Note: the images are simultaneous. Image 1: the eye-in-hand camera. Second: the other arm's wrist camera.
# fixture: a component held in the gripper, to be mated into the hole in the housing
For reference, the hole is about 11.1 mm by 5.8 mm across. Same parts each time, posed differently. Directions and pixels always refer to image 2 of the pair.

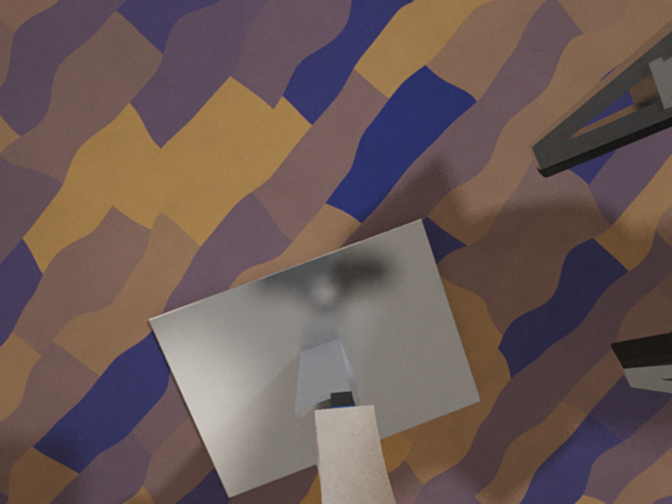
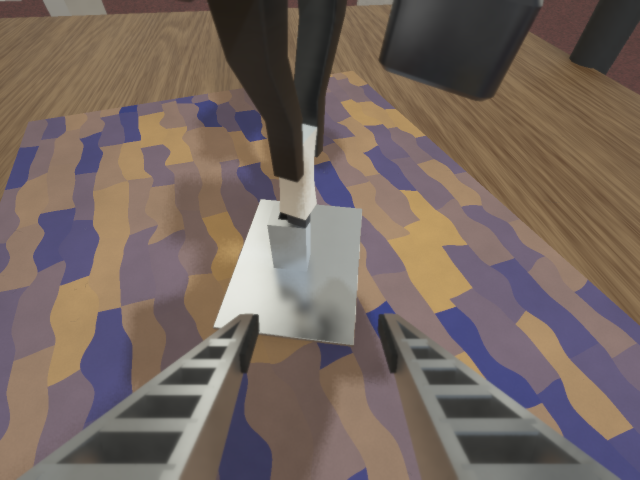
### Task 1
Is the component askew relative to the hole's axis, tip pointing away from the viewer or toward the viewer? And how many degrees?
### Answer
0°

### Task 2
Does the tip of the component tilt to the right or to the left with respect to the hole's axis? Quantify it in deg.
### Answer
0°

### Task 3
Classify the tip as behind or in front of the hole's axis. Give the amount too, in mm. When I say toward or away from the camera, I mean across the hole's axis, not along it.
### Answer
5 mm in front

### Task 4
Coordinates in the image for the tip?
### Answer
(299, 222)

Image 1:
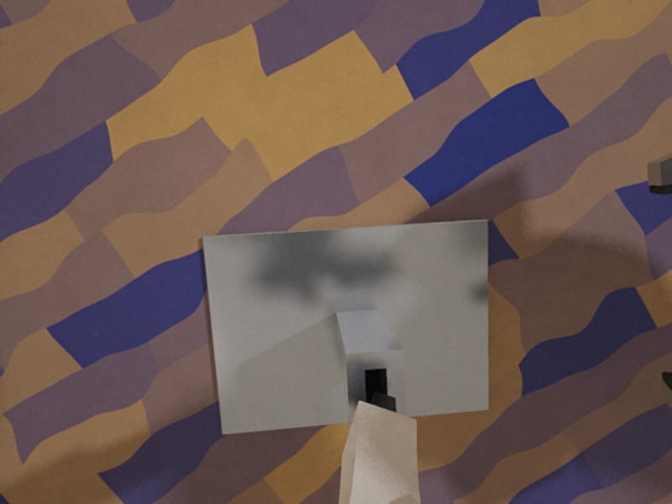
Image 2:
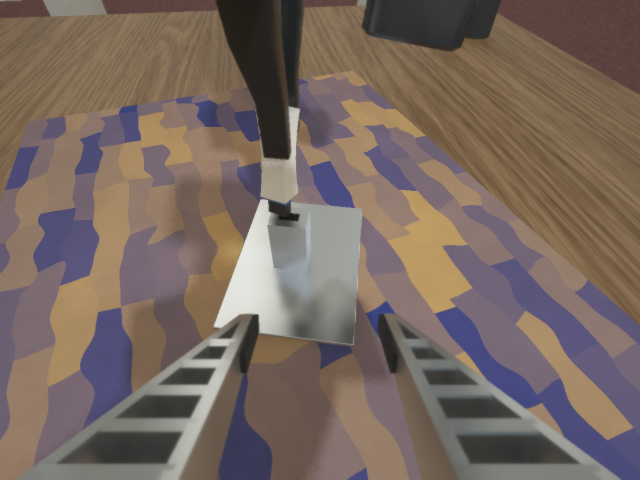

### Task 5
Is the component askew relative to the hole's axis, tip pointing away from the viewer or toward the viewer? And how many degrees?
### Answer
11° toward

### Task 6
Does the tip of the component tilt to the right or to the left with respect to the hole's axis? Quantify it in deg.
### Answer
4° left

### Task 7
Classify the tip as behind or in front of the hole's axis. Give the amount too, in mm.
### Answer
1 mm behind

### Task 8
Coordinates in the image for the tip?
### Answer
(279, 212)

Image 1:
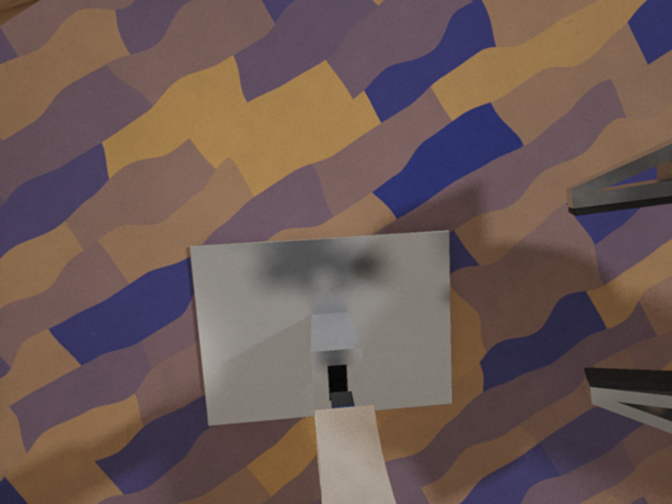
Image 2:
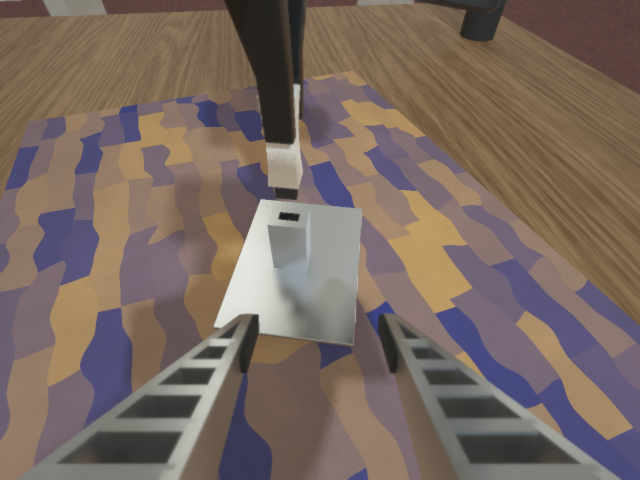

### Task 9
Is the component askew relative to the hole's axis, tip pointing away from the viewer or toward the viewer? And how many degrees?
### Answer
0°

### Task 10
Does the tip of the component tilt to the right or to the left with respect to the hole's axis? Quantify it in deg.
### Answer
0°

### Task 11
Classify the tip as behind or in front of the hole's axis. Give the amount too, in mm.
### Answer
0 mm

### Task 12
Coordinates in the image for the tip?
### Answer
(287, 195)

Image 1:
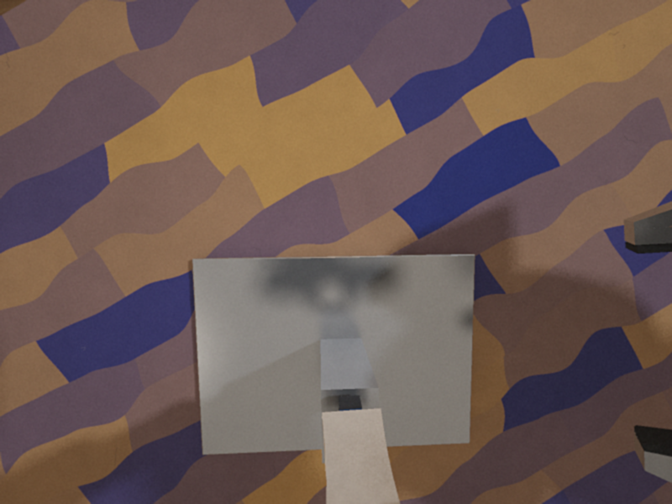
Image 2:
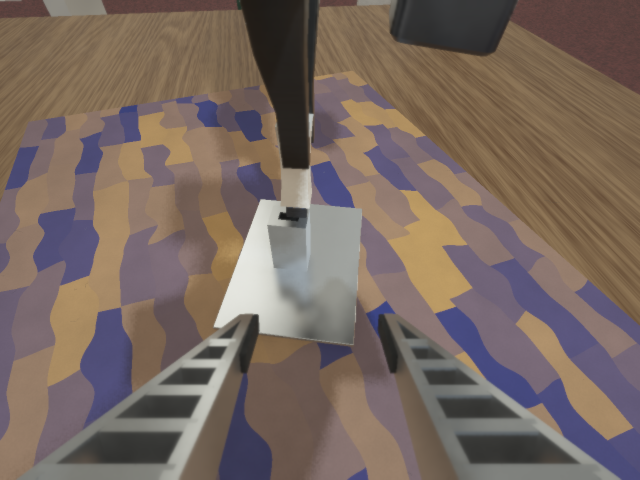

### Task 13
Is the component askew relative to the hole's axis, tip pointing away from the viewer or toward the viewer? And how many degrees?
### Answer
1° toward

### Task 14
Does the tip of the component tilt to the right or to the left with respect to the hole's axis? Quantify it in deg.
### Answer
1° left

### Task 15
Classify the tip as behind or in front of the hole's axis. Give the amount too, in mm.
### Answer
1 mm in front

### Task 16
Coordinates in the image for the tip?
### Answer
(297, 214)
